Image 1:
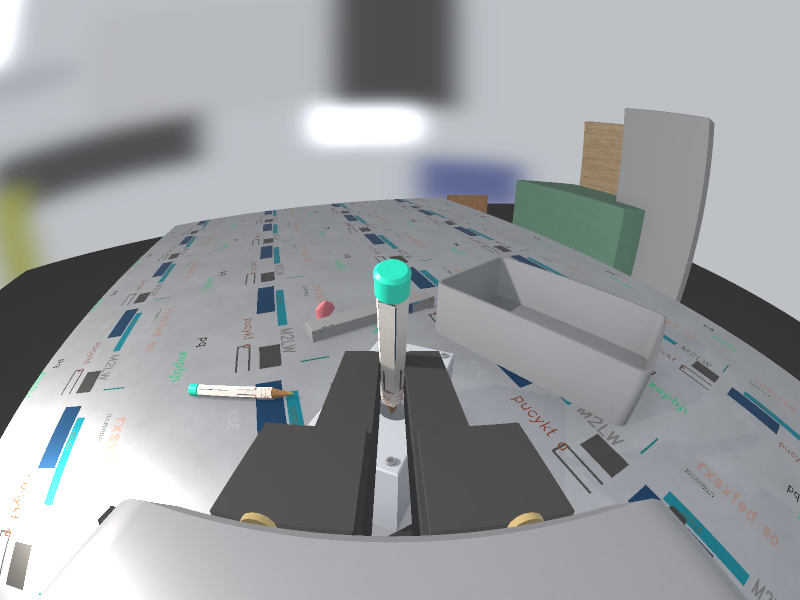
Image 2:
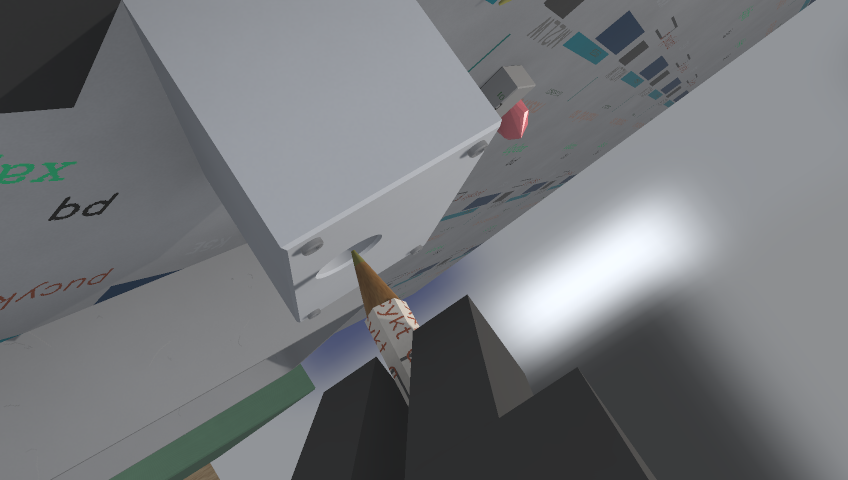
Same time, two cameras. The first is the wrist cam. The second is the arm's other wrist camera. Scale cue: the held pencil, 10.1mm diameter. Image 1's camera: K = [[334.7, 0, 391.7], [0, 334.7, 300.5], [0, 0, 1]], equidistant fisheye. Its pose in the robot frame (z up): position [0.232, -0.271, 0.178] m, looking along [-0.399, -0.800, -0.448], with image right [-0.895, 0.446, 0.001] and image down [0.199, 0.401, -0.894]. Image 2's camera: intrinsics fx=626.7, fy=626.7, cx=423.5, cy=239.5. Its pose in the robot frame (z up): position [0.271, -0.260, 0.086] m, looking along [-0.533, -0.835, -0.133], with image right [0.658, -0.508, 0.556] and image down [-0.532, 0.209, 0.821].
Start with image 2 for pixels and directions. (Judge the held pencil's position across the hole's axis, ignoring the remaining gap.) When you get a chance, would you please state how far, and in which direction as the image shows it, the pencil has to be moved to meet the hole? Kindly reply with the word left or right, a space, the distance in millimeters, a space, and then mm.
left 1 mm
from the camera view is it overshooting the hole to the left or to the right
to the right
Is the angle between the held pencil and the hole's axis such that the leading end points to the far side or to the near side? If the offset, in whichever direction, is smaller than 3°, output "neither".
Far side
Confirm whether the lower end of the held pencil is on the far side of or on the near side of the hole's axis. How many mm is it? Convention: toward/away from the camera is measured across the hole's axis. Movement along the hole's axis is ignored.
5 mm to the near side
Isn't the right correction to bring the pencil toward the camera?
No
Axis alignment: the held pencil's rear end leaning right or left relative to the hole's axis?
Left
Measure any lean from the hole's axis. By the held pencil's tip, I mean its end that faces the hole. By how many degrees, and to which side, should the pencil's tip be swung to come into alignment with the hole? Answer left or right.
4 degrees, left
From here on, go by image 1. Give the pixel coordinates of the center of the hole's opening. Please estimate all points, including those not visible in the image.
[396, 406]
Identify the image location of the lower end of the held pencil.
[391, 412]
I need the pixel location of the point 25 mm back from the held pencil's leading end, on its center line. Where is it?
[391, 389]
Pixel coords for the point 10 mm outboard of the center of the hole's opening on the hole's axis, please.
[397, 392]
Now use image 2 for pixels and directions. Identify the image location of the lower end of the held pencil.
[353, 251]
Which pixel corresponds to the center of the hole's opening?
[349, 256]
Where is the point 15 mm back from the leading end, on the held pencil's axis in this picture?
[380, 302]
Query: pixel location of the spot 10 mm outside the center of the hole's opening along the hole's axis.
[371, 291]
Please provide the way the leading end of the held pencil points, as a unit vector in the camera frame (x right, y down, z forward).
[-0.46, -0.75, 0.48]
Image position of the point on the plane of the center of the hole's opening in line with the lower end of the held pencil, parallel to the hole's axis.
[352, 250]
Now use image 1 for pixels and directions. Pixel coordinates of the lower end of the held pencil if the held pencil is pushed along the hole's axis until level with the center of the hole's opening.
[391, 413]
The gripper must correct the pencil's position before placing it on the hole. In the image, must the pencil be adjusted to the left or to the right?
To the right
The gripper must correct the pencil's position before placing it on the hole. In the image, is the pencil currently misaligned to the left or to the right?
To the left
